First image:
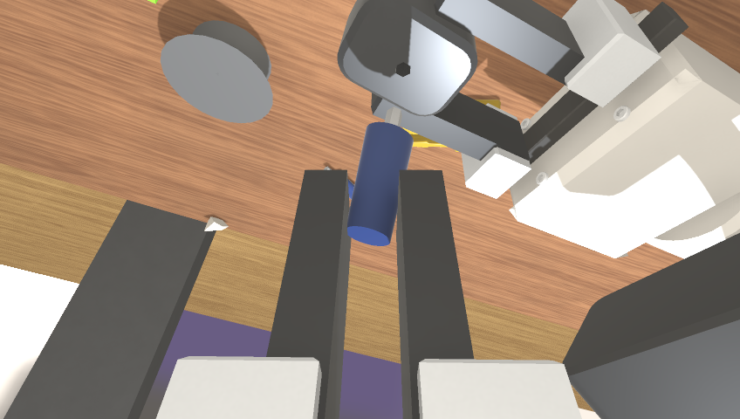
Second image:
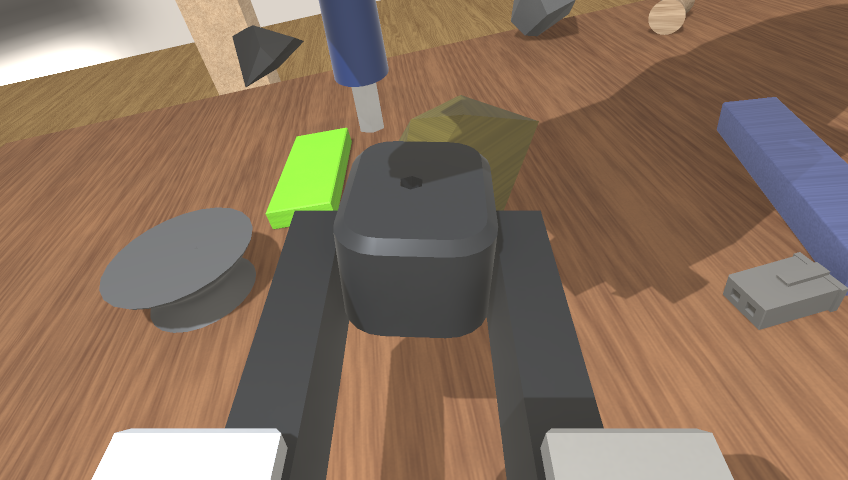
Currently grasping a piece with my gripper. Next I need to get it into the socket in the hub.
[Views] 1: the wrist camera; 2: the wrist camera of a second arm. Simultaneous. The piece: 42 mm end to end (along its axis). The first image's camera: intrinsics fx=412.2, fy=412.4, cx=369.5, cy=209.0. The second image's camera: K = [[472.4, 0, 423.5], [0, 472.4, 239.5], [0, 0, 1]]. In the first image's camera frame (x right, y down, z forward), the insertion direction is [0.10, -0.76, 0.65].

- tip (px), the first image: (394, 112)
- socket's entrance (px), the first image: (403, 69)
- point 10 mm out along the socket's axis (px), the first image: (401, 89)
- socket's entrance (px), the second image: (411, 182)
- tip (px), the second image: (372, 127)
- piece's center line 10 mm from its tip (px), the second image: (360, 68)
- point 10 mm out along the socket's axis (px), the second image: (410, 134)
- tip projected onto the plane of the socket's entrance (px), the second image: (376, 187)
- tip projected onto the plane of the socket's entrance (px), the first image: (397, 88)

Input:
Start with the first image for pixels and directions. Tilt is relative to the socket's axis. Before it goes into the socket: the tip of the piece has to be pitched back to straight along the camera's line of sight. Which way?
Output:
Away from the lens

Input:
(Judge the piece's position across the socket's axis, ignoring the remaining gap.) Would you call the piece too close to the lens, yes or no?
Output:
No

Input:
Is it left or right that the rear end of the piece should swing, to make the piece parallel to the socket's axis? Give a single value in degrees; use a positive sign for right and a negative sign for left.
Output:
+4.7

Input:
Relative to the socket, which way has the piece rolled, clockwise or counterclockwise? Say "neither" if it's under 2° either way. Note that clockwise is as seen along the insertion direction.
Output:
counterclockwise
